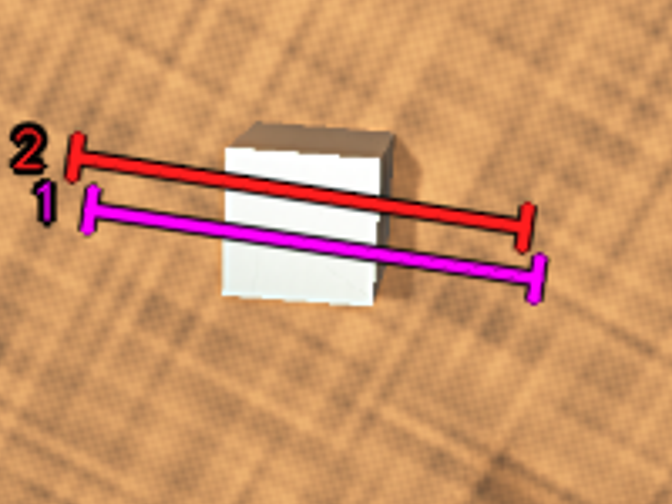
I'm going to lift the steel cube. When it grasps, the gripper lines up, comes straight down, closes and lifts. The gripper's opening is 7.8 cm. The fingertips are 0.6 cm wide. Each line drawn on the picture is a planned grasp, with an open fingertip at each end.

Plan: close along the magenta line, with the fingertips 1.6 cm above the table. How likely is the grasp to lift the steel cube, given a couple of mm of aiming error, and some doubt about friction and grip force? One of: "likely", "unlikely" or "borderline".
likely
